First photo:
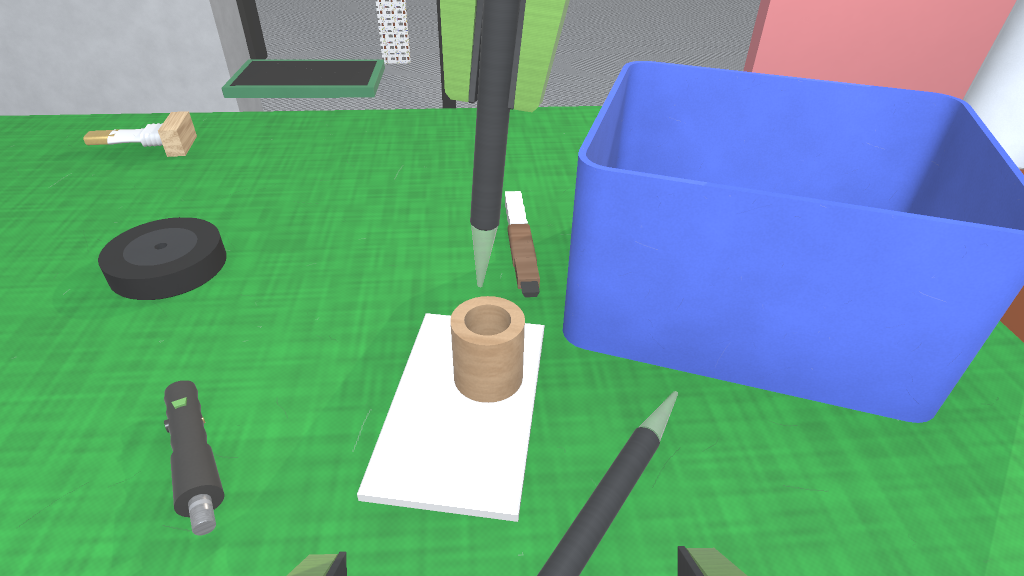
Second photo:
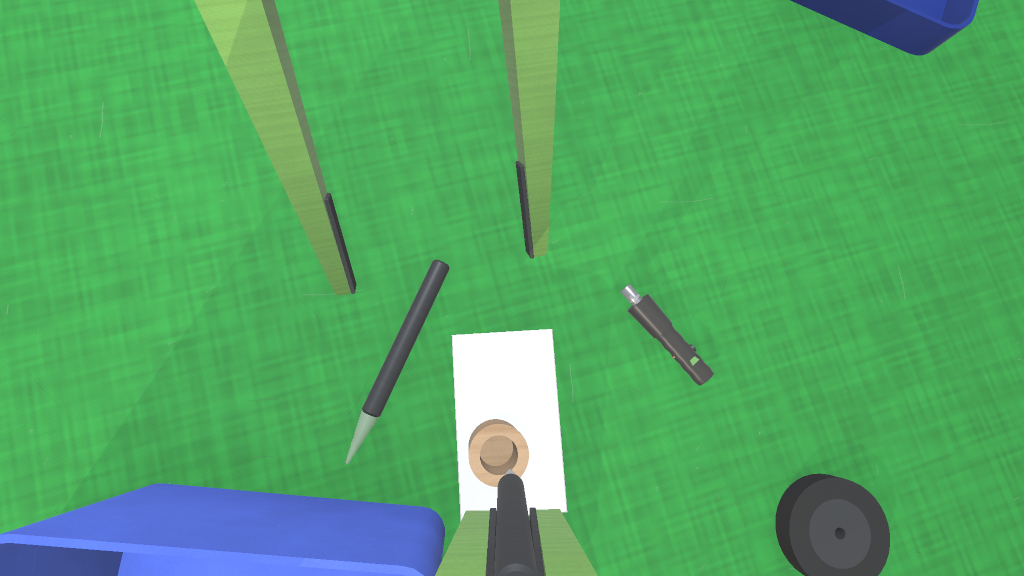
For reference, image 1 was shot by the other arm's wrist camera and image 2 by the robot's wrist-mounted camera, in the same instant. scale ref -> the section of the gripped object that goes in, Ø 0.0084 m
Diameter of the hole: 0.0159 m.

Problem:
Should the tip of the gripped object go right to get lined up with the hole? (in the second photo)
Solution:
No

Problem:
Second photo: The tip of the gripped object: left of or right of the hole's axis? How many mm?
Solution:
Right, 3.7 mm

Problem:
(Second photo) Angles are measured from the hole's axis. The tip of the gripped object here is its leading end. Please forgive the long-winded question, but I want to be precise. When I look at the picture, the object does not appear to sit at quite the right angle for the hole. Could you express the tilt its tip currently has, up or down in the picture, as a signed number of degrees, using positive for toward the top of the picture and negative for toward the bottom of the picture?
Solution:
+3°

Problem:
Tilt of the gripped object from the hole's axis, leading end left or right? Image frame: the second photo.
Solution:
Right

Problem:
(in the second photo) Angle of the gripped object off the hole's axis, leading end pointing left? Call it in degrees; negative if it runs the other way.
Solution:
-4

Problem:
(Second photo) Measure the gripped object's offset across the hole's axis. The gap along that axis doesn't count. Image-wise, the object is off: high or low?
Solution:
Low

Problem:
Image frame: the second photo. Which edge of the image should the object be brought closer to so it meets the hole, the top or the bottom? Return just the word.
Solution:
top
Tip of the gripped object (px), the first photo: (479, 285)
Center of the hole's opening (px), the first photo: (487, 319)
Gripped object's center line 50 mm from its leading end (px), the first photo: (490, 144)
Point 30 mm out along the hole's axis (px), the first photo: (486, 246)
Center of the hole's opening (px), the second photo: (498, 455)
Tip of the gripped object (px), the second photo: (509, 471)
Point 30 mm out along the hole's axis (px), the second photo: (504, 466)
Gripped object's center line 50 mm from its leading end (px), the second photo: (512, 509)
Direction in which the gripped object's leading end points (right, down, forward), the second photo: [-0.02, 0.13, 0.99]
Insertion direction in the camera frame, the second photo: [-0.09, 0.18, 0.98]
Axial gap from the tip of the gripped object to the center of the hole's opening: 10.3 mm
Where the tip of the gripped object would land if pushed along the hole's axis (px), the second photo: (507, 466)
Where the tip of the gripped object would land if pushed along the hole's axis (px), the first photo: (480, 309)

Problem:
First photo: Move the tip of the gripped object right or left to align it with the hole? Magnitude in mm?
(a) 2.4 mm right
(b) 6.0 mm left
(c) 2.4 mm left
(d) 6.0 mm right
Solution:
a

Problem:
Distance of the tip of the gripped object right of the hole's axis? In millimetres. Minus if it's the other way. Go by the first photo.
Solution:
-2.4

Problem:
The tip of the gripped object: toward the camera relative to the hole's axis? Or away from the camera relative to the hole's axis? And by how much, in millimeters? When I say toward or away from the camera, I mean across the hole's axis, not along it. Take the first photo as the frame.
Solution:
Away, 5.5 mm

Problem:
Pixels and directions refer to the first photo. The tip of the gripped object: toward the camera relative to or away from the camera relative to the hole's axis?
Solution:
Away

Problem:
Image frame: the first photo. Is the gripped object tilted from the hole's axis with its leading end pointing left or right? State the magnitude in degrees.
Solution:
Left, 5°
